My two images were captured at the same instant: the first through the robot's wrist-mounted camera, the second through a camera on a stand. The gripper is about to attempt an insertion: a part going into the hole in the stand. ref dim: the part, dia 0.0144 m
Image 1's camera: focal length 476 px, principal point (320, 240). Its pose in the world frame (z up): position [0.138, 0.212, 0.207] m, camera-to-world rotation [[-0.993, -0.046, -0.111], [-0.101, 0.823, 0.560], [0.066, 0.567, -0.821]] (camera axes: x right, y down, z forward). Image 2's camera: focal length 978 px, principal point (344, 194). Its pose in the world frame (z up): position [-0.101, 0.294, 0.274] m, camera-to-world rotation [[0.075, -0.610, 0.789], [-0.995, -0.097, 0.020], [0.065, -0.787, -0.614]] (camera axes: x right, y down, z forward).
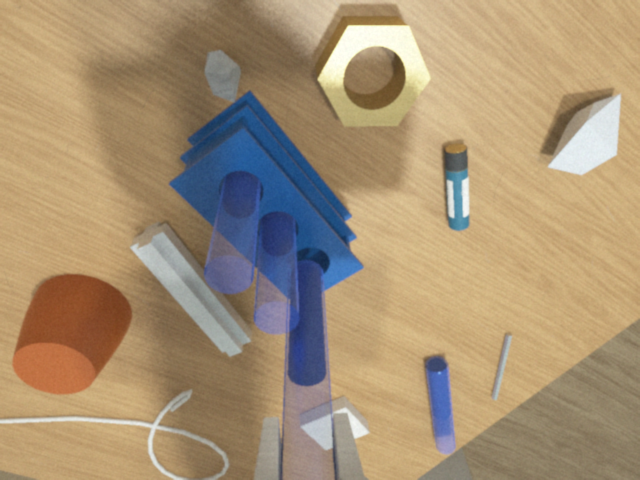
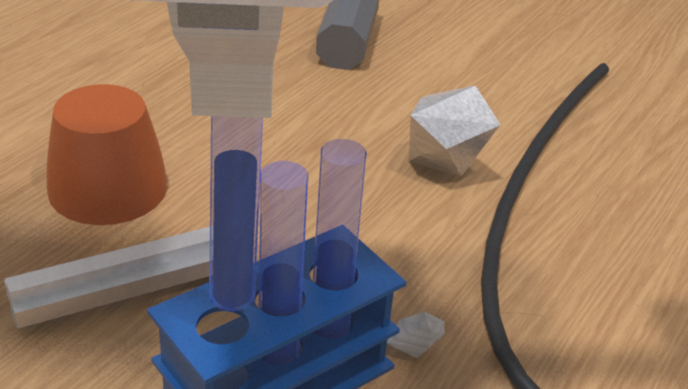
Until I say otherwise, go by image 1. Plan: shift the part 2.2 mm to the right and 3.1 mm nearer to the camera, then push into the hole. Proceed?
No. That move goes the wrong way. Shift the part 2.2 mm to the right and 3.1 mm further from the camera. Then push it straight in.
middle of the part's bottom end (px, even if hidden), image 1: (305, 273)
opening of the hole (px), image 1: (310, 263)
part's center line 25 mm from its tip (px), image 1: (306, 314)
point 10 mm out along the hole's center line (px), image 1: (311, 278)
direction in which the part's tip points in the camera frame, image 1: [-0.03, -0.55, 0.84]
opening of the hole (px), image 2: (222, 325)
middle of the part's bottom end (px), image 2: (232, 297)
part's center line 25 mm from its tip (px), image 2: (233, 236)
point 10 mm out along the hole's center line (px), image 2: (222, 302)
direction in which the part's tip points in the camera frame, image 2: [-0.09, 0.81, 0.59]
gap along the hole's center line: 10.2 mm
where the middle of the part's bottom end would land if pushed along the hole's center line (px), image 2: (232, 320)
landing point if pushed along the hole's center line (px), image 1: (304, 258)

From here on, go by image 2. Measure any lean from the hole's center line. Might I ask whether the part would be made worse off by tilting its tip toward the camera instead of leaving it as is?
Yes

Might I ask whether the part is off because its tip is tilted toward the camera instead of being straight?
Yes

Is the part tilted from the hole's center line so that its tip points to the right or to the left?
left
